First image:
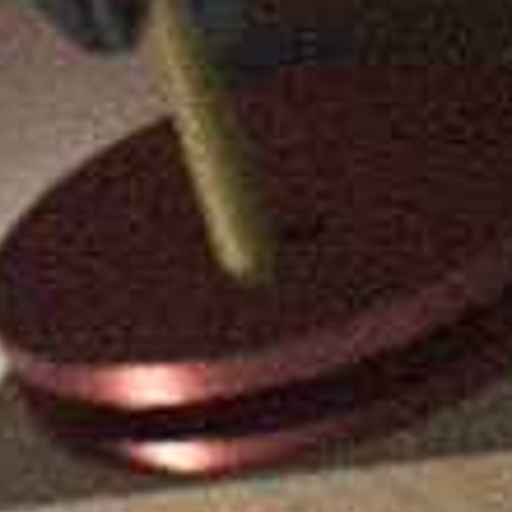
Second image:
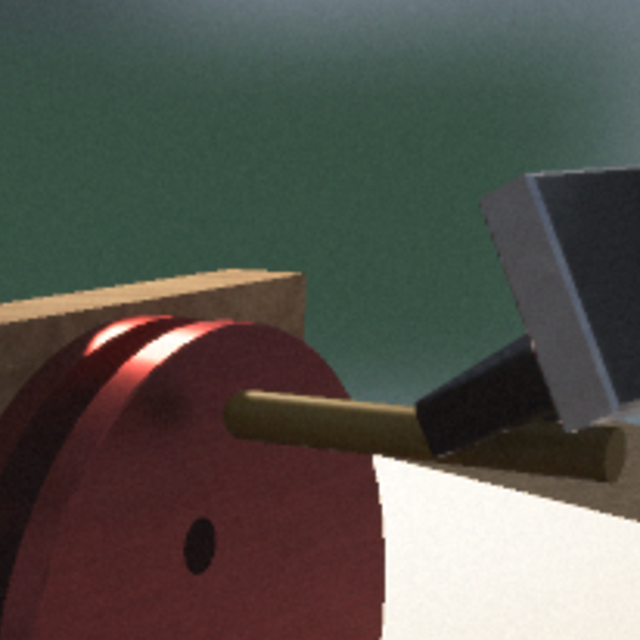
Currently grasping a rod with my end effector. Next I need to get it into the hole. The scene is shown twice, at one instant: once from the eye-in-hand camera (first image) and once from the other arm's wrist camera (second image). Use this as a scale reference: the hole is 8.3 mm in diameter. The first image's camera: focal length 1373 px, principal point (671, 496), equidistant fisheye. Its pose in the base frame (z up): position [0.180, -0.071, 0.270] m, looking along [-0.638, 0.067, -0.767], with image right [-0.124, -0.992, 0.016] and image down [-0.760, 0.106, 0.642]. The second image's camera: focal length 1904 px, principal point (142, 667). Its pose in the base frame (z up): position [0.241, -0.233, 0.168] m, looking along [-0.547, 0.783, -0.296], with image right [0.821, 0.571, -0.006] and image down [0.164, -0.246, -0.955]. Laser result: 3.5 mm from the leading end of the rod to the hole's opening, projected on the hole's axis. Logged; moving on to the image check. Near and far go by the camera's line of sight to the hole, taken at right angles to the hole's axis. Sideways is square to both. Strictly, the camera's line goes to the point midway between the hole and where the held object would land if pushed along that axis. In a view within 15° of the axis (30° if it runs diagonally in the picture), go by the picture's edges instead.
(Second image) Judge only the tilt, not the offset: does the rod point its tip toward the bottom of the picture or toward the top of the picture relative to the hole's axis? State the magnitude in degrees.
0°
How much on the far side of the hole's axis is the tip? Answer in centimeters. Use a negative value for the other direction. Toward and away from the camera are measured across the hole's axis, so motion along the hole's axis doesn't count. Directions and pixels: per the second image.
-0.33
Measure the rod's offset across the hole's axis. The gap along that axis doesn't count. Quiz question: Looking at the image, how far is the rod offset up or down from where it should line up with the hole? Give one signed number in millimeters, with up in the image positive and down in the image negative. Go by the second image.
+18.9 mm
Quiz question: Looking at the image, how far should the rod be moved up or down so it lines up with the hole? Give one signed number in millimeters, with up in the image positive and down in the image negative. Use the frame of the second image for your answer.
-18.9 mm
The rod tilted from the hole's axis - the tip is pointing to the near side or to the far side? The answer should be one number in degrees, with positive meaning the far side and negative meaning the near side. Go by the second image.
0
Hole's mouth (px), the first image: (304, 230)
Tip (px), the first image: (257, 281)
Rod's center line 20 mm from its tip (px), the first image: (212, 141)
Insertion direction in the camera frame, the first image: [0.12, 0.76, 0.64]
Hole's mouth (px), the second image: (200, 546)
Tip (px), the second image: (226, 413)
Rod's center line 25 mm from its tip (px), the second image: (386, 430)
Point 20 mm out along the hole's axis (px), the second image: (322, 564)
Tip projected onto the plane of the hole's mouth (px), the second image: (205, 411)
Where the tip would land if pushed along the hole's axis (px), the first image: (265, 304)
